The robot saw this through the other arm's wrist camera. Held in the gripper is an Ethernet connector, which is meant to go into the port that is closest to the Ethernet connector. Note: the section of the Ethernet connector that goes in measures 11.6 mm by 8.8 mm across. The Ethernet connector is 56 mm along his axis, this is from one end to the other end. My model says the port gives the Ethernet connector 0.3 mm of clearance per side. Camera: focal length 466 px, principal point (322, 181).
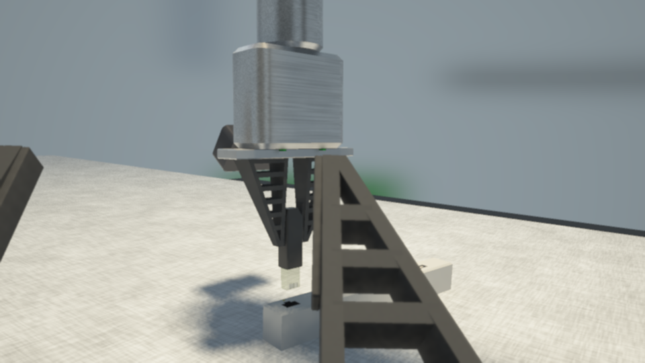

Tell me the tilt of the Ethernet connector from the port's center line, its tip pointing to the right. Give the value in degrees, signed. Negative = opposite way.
+1.6
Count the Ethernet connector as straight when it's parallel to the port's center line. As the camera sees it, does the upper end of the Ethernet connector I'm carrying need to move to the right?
Yes
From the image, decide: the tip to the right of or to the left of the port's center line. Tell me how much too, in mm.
left, 0.6 mm
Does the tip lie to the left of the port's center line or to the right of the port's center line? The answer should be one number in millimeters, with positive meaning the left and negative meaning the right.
+0.6
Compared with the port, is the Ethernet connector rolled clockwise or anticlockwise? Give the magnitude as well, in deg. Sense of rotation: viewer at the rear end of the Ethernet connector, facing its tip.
Hard to tell from this view: probably between 14.0° clockwise and 14.0° anticlockwise. A closer look or another angle would help.
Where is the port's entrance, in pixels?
(291, 304)
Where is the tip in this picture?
(290, 287)
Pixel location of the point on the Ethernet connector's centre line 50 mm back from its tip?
(290, 216)
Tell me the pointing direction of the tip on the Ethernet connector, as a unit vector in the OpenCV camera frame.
[0.00, 1.00, 0.09]
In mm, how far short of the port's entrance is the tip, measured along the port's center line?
11.7 mm
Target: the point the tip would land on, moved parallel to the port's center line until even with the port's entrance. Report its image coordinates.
(290, 303)
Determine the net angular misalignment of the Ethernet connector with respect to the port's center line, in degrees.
2.9°
